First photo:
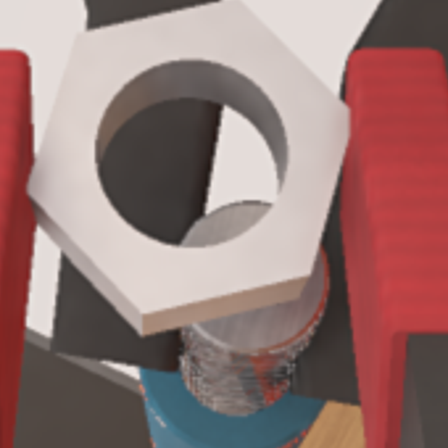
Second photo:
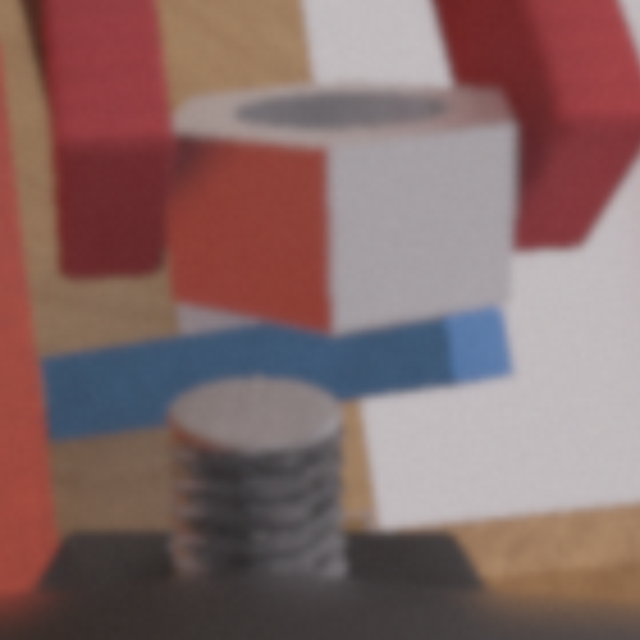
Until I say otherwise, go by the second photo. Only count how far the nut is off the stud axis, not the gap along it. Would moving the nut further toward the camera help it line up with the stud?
No

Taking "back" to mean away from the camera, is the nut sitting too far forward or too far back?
too far forward

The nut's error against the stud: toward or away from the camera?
Toward

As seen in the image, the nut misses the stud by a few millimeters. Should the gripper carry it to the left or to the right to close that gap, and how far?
To the left, 5.6 mm
